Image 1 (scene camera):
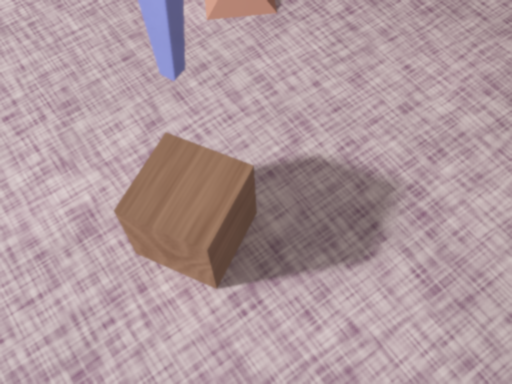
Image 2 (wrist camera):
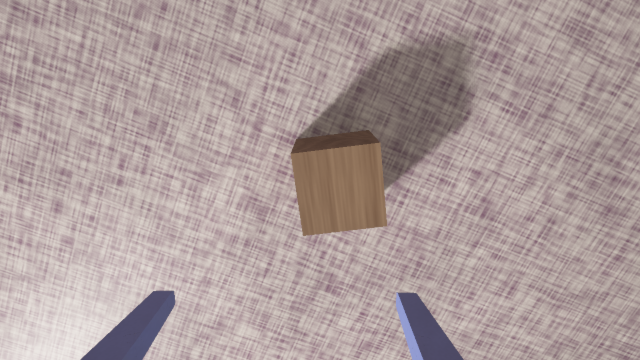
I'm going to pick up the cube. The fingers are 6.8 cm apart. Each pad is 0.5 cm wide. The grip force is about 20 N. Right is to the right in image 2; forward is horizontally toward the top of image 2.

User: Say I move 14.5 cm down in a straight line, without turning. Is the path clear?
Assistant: No.
